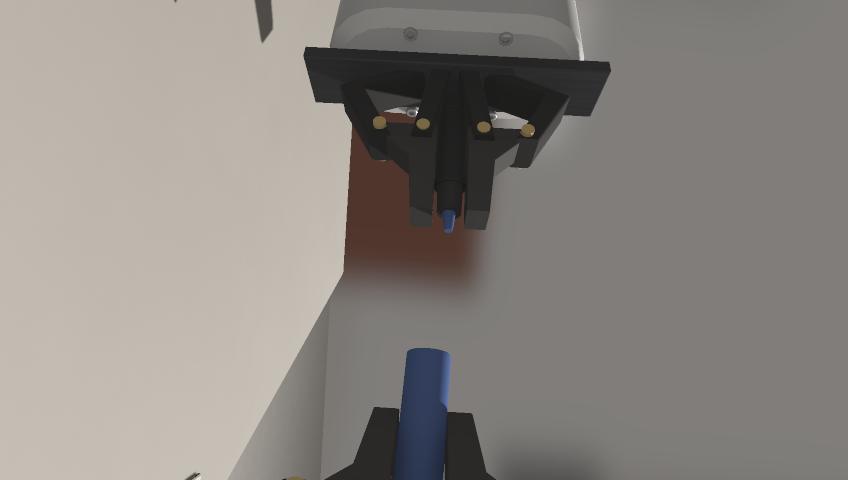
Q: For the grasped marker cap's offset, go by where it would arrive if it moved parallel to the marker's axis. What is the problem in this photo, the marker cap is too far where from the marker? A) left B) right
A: A

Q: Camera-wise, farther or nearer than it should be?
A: Farther

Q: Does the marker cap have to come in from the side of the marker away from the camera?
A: Yes

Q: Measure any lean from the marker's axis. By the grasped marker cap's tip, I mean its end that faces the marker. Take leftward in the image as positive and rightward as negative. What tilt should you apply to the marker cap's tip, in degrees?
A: 1.8°

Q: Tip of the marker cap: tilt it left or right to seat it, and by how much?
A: Left by 1.8°

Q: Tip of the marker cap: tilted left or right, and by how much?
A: Right by 1.8°
